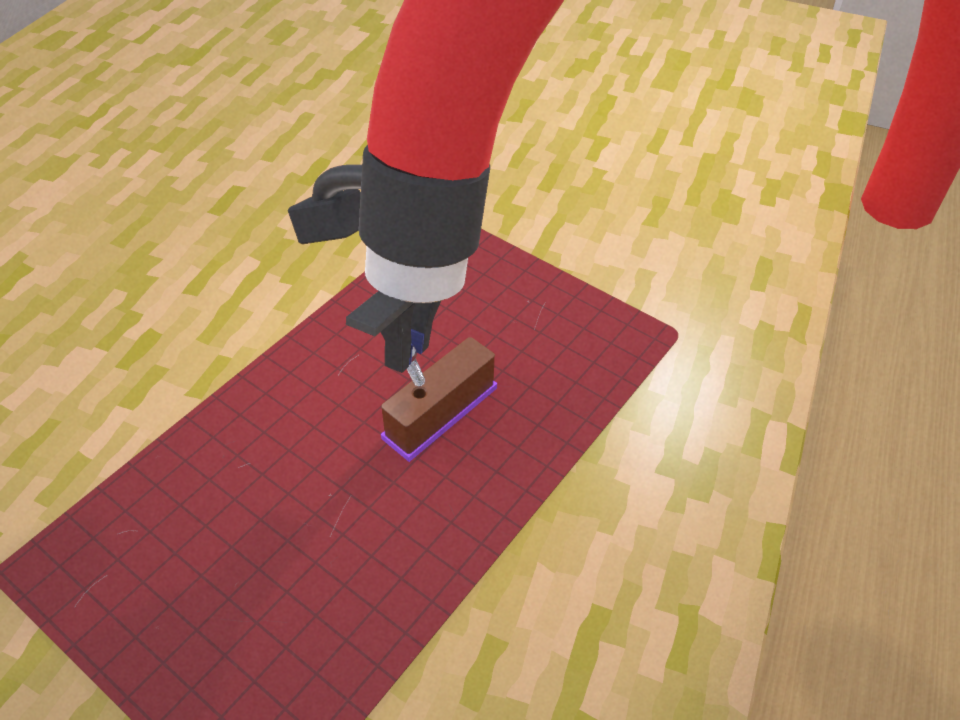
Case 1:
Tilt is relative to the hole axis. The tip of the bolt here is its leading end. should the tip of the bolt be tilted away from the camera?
no
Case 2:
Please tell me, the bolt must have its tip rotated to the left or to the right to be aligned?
To the left.
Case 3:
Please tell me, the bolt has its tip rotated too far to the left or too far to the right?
Too far to the right.
